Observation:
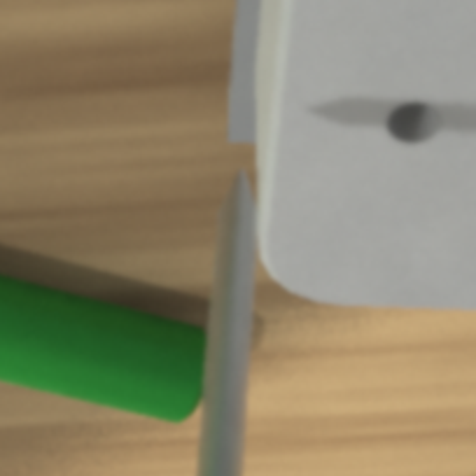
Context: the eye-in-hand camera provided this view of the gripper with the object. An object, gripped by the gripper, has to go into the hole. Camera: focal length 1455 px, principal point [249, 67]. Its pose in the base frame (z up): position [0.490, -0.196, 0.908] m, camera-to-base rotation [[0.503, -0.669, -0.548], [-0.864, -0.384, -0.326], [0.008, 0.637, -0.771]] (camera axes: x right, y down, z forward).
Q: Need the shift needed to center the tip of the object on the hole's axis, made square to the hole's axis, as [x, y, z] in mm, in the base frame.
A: [5.7, -13.2, 0.0]
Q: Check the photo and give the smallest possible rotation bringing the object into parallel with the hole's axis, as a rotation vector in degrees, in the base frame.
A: [2, 3, 0]
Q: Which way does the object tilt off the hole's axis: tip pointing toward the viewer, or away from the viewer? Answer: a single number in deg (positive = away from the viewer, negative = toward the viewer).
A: -1.9
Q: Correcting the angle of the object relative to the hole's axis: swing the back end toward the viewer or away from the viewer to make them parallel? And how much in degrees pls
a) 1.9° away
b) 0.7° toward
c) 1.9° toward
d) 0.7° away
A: c
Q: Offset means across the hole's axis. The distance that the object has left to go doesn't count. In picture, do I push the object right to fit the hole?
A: Yes
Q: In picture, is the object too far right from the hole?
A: No
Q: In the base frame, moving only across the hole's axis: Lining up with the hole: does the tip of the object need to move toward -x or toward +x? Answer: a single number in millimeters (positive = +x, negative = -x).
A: +5.7
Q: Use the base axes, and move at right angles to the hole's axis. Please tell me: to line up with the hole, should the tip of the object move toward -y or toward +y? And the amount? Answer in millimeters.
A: -y, 13.2 mm
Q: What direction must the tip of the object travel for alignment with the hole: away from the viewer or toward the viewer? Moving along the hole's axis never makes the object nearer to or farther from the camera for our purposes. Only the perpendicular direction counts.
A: away
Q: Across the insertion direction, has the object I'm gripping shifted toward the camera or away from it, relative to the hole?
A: It has shifted toward the camera.
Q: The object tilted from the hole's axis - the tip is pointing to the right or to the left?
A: right
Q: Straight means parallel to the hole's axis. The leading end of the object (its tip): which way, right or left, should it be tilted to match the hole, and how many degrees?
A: Left, 3.3°
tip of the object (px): [241, 171]
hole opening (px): [414, 122]
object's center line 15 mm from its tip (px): [230, 324]
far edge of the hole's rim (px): [414, 143]
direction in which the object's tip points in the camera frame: [0.05, -0.67, 0.75]
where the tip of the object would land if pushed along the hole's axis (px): [241, 108]
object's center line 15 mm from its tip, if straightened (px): [242, 319]
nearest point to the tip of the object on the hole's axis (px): [423, 185]
